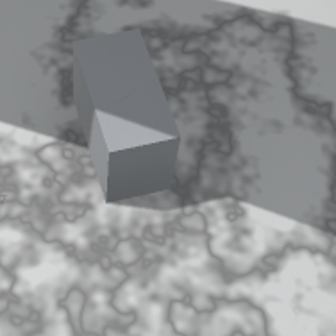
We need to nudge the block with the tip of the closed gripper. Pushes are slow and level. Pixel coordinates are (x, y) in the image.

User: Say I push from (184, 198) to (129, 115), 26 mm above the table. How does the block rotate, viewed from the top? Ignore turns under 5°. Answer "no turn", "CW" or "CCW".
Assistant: no turn
